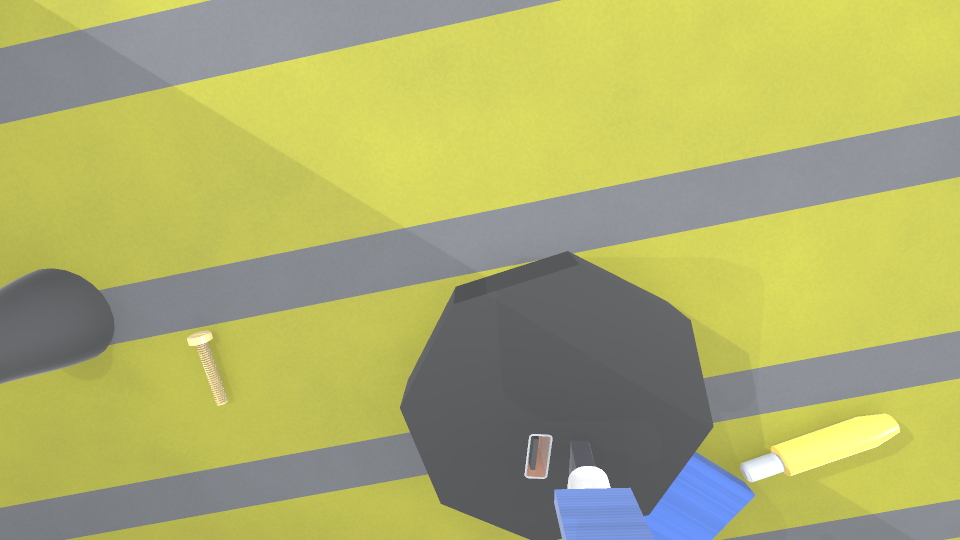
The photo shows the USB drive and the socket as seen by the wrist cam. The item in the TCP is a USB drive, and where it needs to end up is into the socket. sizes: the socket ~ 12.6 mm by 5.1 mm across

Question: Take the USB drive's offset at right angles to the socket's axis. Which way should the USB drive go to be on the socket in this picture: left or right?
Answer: left

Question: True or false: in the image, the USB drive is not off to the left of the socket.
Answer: True

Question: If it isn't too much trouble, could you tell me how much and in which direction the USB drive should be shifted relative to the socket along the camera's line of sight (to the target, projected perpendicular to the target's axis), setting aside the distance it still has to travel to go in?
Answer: 0.7 mm away from the camera

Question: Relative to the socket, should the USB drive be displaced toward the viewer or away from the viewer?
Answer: Away from the viewer

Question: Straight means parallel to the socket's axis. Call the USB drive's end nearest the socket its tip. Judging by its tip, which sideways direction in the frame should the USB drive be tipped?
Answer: Left

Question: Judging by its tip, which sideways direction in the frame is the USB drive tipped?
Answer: Right

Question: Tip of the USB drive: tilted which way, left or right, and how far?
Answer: 5° to the right

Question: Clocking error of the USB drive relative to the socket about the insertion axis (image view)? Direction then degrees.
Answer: CCW 5 deg

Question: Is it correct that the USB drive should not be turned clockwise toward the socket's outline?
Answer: No
